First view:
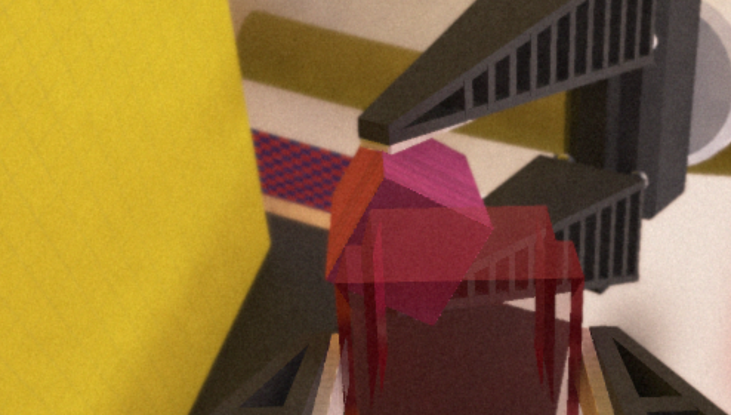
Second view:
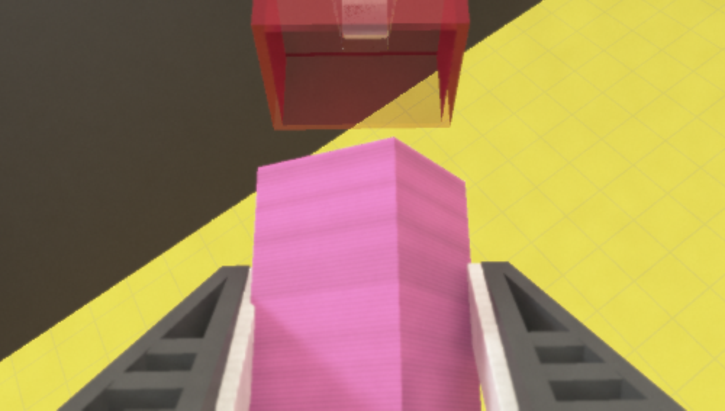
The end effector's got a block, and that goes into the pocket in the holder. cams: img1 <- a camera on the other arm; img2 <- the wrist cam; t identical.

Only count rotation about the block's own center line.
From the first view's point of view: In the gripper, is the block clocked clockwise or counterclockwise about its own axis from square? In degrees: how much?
Clockwise, 31.0 degrees
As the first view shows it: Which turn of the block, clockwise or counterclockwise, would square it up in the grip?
Counterclockwise
